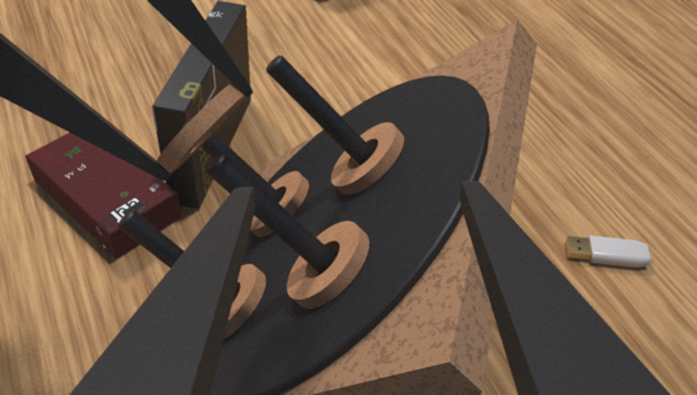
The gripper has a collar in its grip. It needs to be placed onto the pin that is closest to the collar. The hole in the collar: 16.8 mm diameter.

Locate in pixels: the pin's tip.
[214, 162]

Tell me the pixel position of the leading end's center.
[208, 134]

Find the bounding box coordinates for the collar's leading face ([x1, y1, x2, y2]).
[170, 95, 245, 173]

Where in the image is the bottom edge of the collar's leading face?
[170, 173]

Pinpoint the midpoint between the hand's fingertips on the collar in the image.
[208, 135]

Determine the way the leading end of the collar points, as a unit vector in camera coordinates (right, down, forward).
[0.71, 0.69, 0.15]

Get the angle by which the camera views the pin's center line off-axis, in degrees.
75.9

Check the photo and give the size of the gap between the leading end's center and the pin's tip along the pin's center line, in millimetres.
8

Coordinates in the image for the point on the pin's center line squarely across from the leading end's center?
[196, 146]

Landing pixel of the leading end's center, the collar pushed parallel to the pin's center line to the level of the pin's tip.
[225, 150]

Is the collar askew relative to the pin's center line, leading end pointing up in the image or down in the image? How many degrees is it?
1.1° down

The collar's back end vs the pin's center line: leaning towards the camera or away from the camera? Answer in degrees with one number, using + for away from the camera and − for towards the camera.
15.3

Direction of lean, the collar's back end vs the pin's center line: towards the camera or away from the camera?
Away
